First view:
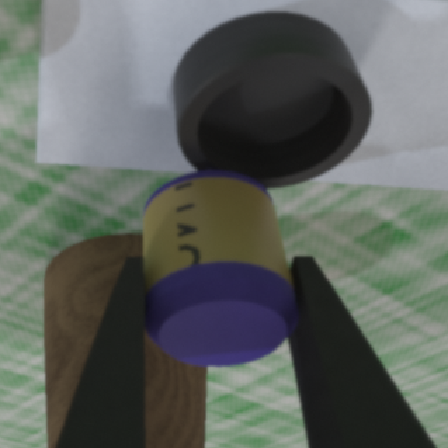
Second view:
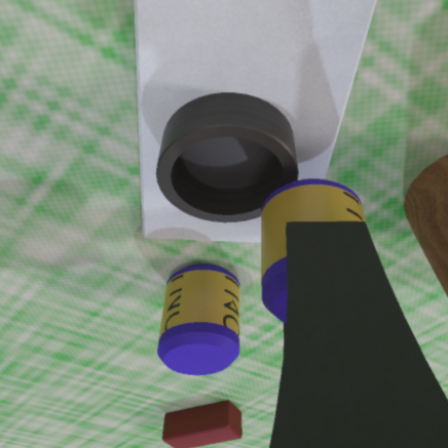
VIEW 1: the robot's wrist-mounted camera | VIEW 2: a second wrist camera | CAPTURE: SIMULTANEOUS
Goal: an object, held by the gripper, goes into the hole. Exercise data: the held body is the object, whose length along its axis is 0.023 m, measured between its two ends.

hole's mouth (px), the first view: (274, 129)
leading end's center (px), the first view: (207, 205)
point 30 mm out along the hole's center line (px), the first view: (325, 320)
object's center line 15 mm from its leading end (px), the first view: (216, 285)
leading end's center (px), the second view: (310, 205)
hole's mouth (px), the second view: (227, 178)
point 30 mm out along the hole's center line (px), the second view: (223, 320)
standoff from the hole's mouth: 1 mm
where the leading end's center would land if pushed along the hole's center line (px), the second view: (310, 203)
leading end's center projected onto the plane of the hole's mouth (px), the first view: (207, 202)
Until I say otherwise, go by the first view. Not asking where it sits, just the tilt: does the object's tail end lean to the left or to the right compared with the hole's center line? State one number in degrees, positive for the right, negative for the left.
-1
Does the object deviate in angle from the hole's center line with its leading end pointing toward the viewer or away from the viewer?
away
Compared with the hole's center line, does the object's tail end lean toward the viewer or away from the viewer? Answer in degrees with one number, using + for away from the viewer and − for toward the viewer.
-2
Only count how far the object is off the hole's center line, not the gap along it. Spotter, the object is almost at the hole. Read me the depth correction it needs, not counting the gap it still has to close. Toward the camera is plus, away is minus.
+16 mm
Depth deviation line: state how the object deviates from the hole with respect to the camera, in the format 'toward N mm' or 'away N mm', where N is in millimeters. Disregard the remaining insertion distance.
away 16 mm
